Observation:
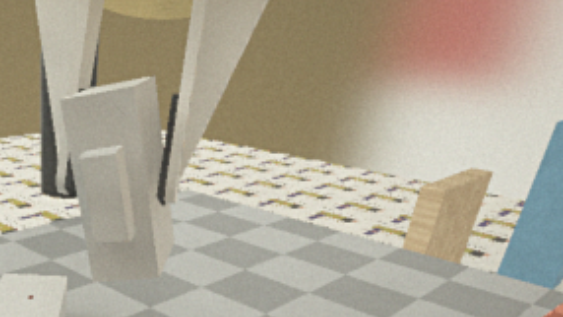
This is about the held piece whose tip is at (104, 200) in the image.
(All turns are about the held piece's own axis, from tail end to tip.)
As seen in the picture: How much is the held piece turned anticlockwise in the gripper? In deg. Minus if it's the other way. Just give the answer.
12
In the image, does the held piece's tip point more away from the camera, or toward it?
Toward
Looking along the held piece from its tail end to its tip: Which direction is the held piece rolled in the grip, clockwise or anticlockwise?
Clockwise
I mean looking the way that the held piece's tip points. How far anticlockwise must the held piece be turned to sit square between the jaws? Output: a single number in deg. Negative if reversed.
12
